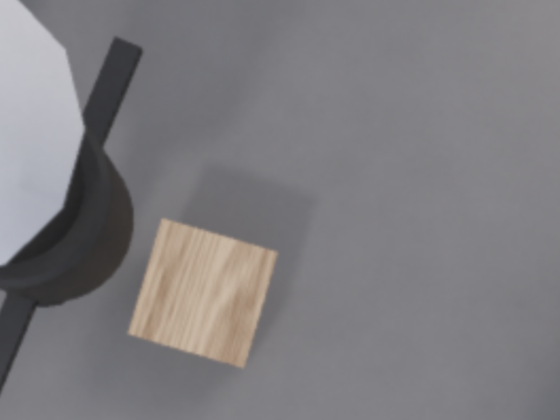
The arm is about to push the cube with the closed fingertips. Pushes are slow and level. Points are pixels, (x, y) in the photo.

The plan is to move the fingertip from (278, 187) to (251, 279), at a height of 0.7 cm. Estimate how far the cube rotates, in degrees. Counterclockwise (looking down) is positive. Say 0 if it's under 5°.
-25
